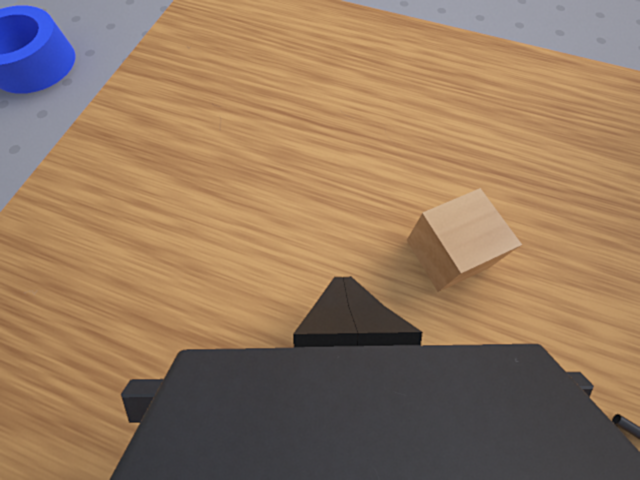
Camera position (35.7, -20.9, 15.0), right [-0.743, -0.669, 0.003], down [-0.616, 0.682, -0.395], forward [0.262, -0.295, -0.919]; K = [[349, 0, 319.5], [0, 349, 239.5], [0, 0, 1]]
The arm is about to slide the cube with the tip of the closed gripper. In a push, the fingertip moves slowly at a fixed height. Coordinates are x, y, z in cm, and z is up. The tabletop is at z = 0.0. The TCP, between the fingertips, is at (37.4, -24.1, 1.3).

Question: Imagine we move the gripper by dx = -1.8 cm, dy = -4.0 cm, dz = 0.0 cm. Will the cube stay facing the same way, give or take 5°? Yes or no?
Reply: Yes

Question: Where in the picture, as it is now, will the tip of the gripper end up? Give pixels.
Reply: (438, 252)

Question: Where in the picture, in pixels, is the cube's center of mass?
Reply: (458, 242)

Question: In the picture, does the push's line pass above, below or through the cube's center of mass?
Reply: Through it

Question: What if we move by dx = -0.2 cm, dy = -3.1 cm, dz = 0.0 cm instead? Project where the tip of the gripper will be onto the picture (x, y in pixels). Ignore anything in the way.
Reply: (393, 244)

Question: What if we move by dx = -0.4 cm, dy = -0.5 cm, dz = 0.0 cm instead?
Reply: (359, 291)
